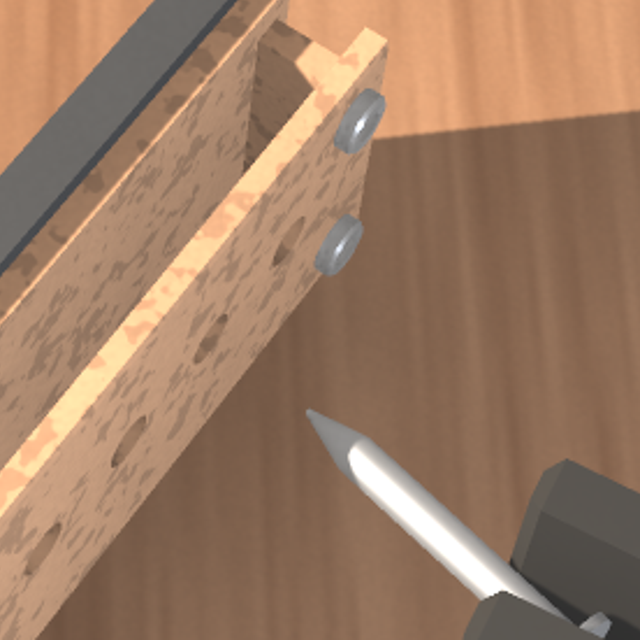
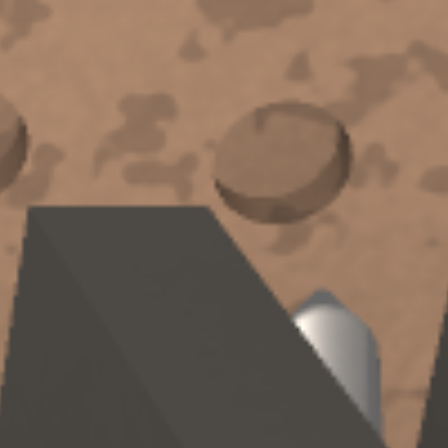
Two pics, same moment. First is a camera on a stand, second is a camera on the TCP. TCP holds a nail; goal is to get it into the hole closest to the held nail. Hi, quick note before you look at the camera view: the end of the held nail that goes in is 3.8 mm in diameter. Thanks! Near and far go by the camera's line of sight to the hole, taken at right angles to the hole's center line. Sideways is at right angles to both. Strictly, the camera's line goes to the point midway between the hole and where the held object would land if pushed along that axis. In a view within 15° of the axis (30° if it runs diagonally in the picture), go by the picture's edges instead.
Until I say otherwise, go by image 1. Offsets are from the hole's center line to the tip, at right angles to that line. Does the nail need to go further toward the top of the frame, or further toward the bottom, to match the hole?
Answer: Further toward the top
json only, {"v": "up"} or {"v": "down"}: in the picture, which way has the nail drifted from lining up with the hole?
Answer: {"v": "down"}
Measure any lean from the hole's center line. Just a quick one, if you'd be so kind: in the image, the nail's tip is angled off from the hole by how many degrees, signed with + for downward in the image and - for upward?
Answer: -9°
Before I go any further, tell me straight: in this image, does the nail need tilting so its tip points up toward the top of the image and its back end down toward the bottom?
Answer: No
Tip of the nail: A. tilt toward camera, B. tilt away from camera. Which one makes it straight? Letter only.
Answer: A
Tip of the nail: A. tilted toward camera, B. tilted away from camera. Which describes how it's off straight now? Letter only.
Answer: B
